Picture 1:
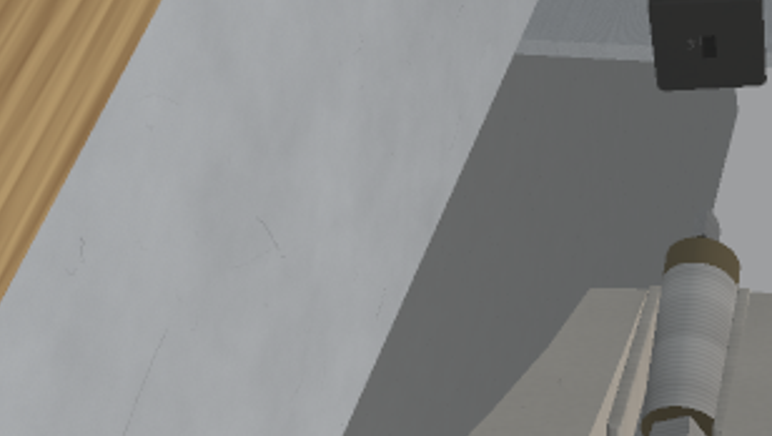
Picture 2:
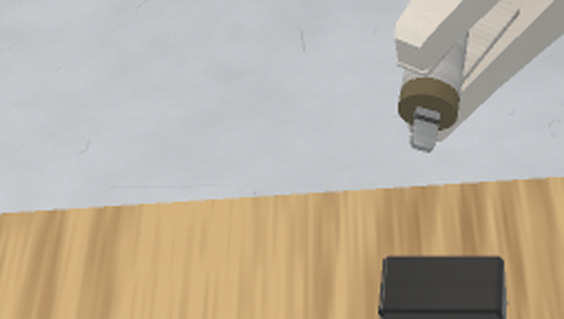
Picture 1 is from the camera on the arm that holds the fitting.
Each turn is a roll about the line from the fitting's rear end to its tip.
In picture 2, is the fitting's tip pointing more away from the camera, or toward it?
toward
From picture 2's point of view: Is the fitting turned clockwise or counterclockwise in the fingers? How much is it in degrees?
clockwise, 22.4°
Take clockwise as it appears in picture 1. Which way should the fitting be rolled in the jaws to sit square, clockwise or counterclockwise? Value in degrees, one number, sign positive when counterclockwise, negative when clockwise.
-22.4
